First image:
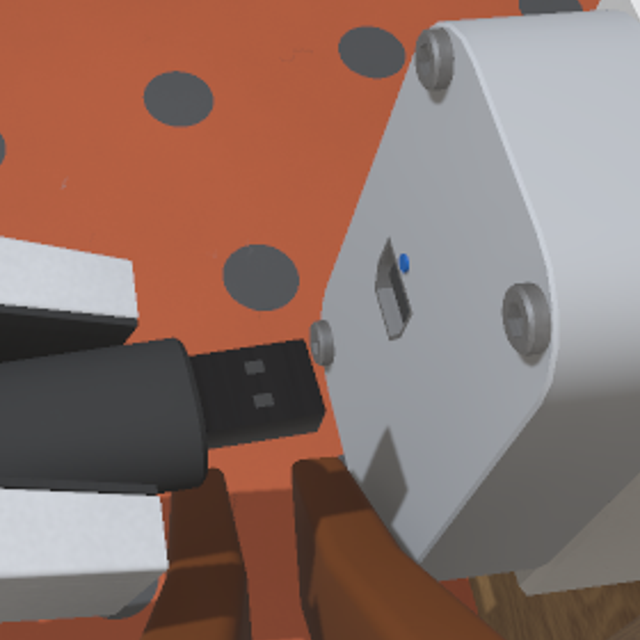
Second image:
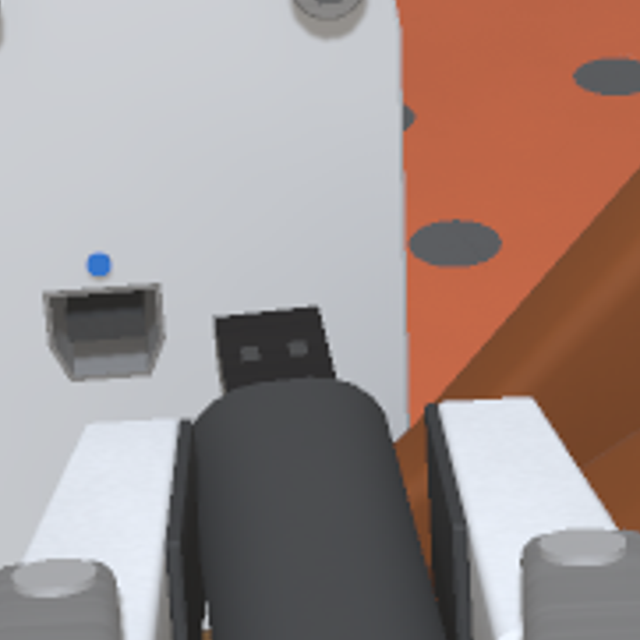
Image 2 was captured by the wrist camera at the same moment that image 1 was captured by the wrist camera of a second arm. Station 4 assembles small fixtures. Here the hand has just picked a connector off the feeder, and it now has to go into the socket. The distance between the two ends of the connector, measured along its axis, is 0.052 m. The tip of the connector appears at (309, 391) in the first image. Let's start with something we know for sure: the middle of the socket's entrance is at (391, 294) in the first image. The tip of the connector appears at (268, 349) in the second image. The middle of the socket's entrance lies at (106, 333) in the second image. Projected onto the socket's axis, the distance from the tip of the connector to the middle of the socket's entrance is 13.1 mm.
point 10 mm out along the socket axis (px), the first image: (302, 303)
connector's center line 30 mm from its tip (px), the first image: (6, 439)
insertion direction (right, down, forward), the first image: [0.99, -0.08, 0.14]
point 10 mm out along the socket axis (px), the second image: (107, 402)
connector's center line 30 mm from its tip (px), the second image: (319, 601)
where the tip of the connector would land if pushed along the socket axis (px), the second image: (257, 260)
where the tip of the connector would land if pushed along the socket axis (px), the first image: (437, 377)
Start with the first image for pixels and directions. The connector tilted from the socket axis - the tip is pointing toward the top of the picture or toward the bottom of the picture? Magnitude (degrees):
up, 2.5°
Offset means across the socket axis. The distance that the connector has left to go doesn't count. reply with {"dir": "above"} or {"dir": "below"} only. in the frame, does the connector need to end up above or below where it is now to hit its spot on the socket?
{"dir": "above"}
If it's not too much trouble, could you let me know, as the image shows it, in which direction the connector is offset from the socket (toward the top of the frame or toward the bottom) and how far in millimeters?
Toward the bottom of the frame, 8.9 mm
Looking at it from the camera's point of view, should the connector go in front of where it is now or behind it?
behind
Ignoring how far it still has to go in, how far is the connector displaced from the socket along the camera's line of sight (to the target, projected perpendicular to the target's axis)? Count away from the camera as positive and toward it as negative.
-10.9 mm
